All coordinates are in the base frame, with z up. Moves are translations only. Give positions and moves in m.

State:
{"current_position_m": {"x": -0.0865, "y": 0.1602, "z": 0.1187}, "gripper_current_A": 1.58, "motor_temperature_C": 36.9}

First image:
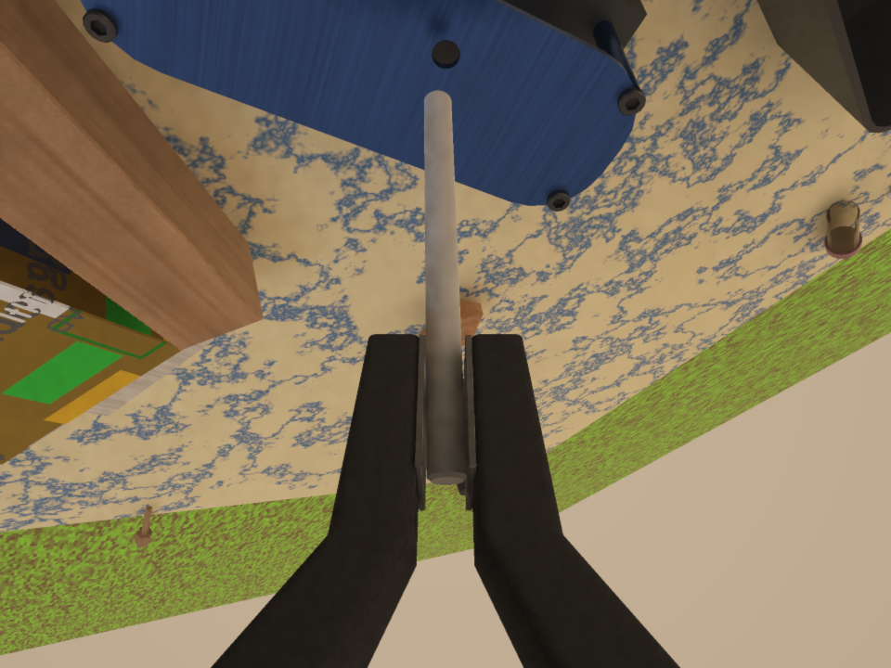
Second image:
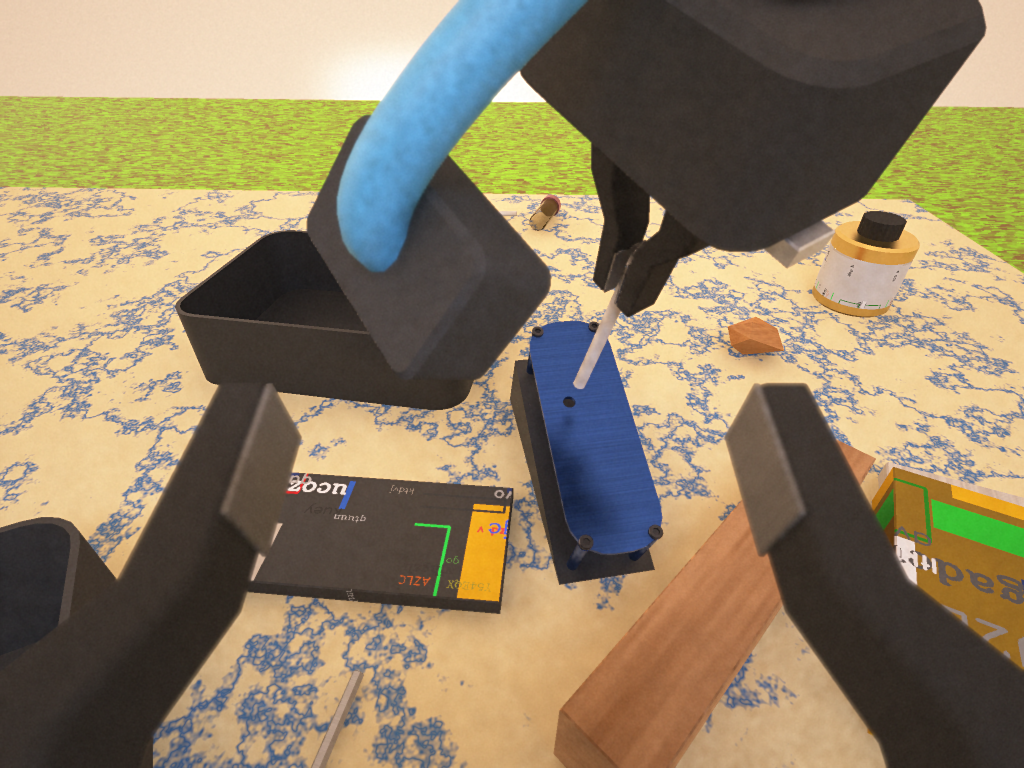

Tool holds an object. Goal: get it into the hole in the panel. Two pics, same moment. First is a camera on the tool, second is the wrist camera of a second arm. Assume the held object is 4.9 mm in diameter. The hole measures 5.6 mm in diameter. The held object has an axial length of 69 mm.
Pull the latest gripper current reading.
1.58 A
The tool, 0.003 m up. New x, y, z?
{"x": -0.0865, "y": 0.1602, "z": 0.1217}
